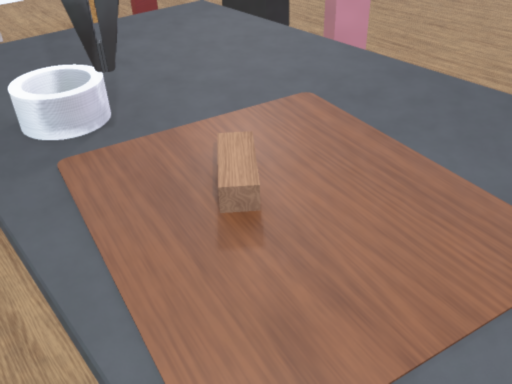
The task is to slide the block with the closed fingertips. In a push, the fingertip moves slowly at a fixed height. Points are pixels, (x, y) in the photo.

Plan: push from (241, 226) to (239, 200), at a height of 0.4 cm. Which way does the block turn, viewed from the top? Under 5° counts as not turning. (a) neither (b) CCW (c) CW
a
